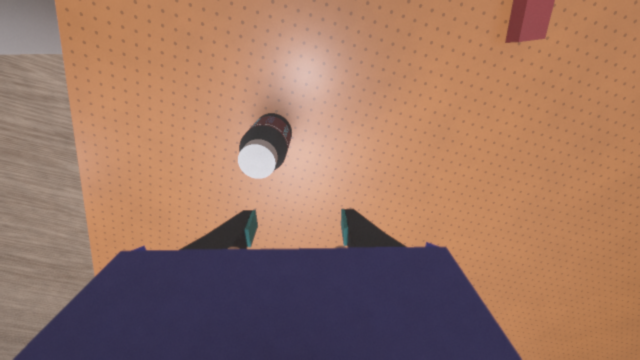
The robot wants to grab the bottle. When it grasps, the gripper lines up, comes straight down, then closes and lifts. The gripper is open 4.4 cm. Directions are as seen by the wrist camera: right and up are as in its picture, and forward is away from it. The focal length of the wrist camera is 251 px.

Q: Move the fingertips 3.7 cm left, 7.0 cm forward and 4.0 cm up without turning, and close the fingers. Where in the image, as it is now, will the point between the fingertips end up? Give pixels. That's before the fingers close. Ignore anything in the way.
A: [260, 154]

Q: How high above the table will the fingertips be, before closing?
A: 6.6 cm

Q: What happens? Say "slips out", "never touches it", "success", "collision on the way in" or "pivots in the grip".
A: success
